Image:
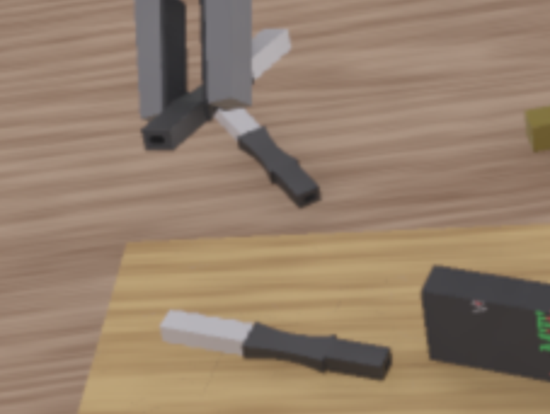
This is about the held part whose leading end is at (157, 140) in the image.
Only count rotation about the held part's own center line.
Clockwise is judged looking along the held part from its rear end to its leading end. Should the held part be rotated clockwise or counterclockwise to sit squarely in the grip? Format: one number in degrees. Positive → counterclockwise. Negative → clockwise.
-11

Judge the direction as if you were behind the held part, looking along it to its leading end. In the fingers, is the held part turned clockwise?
no

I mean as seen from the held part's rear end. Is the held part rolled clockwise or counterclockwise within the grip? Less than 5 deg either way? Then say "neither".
counterclockwise

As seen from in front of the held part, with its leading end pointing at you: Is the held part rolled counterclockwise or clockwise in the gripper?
clockwise
